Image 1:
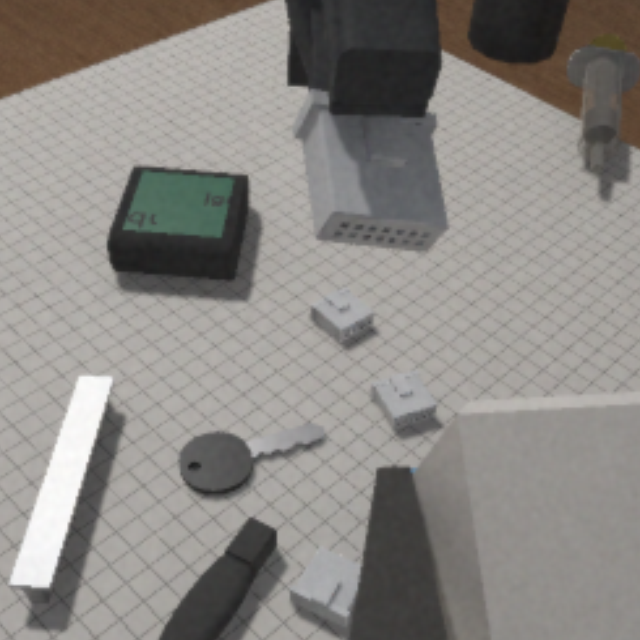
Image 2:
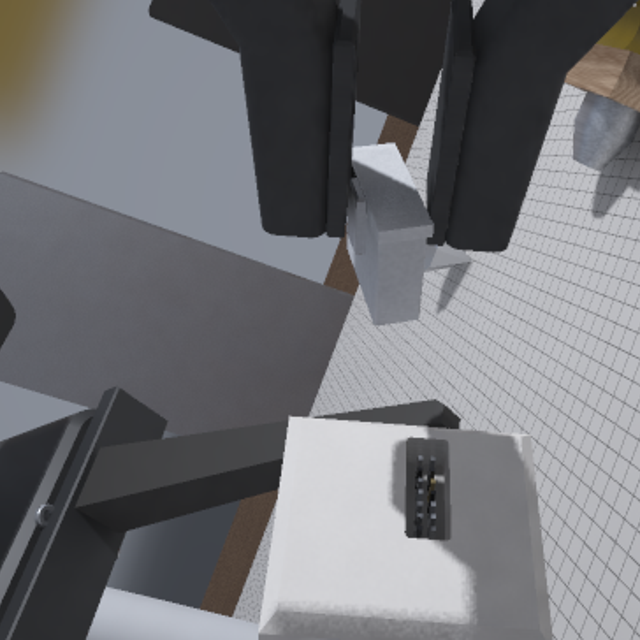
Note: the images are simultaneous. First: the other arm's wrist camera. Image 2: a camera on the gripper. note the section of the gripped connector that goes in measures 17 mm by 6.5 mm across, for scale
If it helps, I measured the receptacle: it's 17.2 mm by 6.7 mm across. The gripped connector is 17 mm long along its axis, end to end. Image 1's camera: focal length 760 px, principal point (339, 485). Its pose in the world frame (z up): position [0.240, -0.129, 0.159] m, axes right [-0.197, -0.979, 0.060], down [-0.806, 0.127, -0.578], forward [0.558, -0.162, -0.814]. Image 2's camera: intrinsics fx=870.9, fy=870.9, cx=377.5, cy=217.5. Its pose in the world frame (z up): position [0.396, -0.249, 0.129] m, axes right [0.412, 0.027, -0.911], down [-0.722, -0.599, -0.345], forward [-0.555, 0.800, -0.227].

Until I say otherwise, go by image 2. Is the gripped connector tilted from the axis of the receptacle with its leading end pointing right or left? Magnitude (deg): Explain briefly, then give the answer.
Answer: Leading end at (381, 282)
10 mm back along its center line: (384, 228)
If it were straight, that would be at (387, 230)
The difference has a component of 2.6 px left
At about 7.36 px/mm, that's 2.6 / 7.36 = 0.4 mm
Its tail end leans asin(0.4 / 10) = 2° that way, so its leading end points right
Final answer: 2° right

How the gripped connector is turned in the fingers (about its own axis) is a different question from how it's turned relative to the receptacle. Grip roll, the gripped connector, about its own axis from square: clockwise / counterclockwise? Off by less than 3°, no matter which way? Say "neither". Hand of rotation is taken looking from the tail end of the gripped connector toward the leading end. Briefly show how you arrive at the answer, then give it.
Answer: Across its leading end, its midline runs from (359, 285) to (403, 279)
Square in the fingers, that would run from (359, 281) to (404, 283)
So it's rolled about 17° counterclockwise
Final answer: Counterclockwise

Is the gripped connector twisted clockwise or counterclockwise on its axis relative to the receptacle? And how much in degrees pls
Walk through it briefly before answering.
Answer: Across its leading end, its midline runs from (359, 285) to (403, 279)
Matched to the receptacle, that would run from (359, 281) to (404, 283)
So it's rolled about 17° counterclockwise
Final answer: 17° counterclockwise

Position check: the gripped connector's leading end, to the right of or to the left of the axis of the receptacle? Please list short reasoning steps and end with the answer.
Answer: Leading end at (381, 282), receptacle at (427, 486)
Gap along the axis ≈ 27.8 mm
Pushed straight in, it lands at (369, 403)
Its miss has a component of 69.6 px left
Scale that way ≈ 6.37 px/mm
Offset = 69.6 / 6.37 = 10.9 mm
Final answer: Left

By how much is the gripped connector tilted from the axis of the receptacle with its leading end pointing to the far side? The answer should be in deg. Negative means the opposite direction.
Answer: -2

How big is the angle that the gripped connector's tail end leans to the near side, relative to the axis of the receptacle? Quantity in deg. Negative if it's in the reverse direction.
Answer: -2

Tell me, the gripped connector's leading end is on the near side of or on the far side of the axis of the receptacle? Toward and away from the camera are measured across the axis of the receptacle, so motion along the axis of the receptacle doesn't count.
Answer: Far side

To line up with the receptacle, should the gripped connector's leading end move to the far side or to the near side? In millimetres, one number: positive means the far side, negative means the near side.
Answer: -13.6
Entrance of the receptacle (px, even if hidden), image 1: (500, 452)
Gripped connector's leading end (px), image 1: (383, 234)
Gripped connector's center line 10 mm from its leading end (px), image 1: (372, 167)
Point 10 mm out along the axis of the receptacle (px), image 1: (488, 384)
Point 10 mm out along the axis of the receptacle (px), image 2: (435, 447)
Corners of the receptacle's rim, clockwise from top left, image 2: (406, 436), (448, 440), (451, 541), (404, 537)
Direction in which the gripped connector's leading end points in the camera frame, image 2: [-0.04, 0.78, 0.62]
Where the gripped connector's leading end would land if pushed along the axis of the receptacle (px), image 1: (409, 435)
